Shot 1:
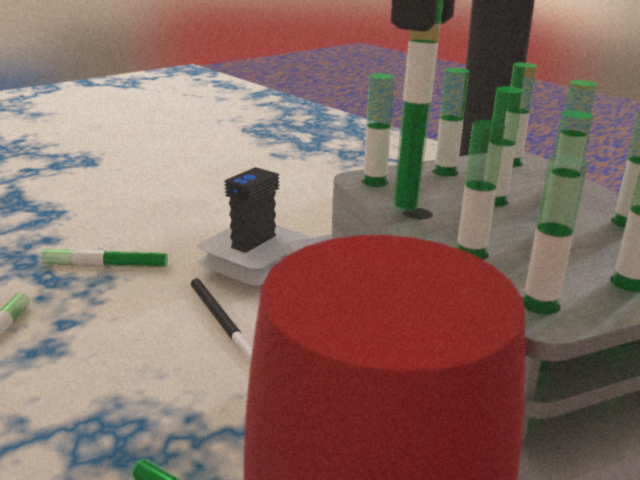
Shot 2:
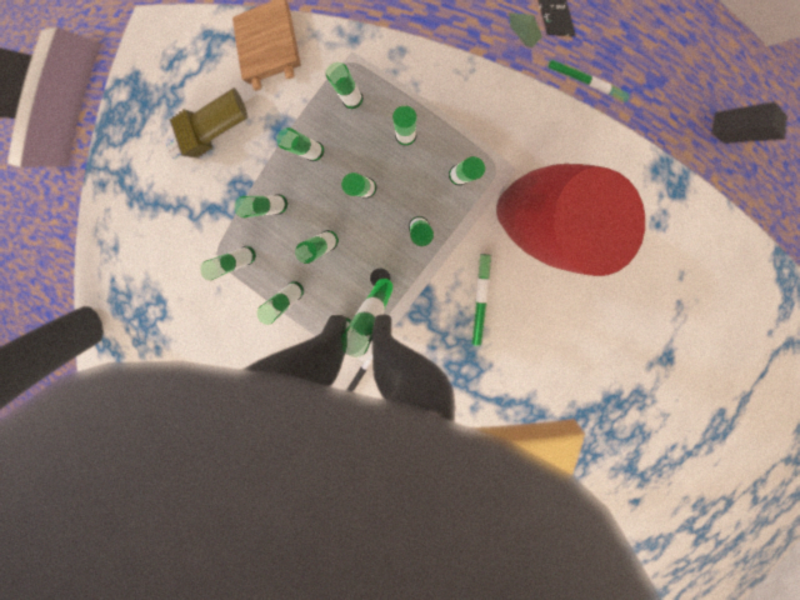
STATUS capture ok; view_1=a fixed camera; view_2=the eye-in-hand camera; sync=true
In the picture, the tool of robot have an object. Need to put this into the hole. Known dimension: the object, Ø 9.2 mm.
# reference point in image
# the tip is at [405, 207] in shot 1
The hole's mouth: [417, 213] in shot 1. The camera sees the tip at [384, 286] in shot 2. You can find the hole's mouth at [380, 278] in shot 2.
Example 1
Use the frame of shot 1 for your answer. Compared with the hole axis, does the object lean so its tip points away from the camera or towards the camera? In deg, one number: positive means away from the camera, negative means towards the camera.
-3
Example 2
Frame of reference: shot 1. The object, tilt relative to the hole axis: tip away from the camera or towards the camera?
Towards
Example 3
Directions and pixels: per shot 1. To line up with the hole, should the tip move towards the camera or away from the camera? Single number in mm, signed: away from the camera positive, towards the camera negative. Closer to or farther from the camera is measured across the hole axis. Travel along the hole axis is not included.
0.8
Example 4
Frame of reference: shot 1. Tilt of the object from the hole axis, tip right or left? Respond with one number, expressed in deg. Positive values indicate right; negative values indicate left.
-1
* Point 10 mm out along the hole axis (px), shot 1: [420, 187]
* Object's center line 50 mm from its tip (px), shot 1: [421, 63]
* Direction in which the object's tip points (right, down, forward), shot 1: [-0.05, 0.92, 0.40]
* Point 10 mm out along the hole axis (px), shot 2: [378, 282]
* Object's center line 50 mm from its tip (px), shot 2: [368, 317]
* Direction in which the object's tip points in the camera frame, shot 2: [0.08, -0.27, 0.96]
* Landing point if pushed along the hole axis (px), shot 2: [384, 285]
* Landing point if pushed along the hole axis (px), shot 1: [404, 213]
